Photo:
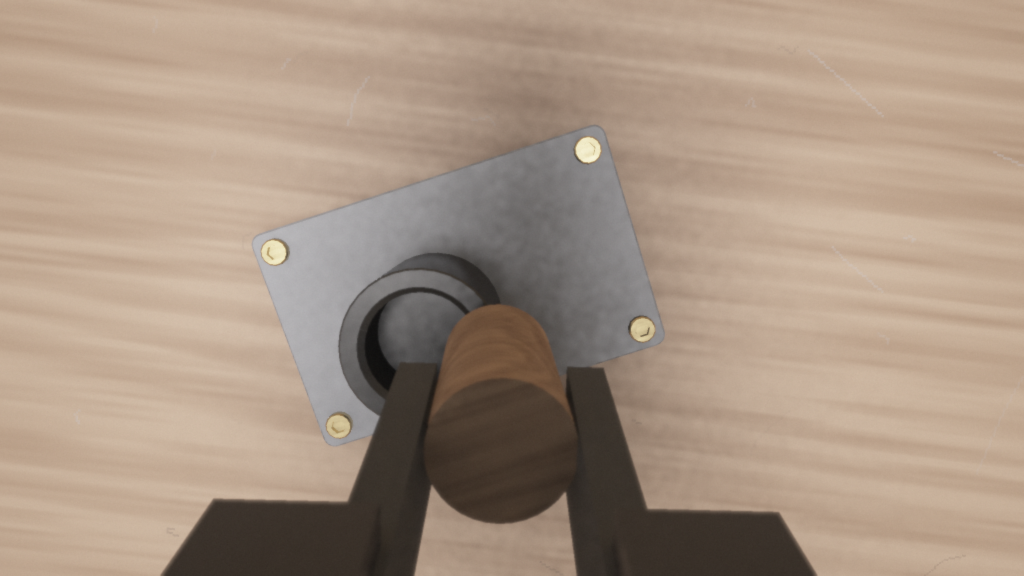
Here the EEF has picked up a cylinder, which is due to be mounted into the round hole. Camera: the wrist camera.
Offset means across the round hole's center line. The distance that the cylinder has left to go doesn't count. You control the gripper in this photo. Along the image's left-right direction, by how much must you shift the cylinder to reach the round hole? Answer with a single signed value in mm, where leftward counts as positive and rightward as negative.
+15.8 mm

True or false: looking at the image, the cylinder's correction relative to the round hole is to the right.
False

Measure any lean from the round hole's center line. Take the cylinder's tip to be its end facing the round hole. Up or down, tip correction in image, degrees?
Down 3°

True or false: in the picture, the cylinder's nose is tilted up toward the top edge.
True
